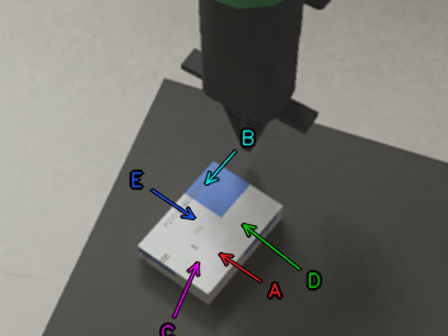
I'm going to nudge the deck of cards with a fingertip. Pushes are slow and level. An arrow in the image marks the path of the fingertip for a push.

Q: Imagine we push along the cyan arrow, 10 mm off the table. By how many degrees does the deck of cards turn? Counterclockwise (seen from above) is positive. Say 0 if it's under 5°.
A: 10
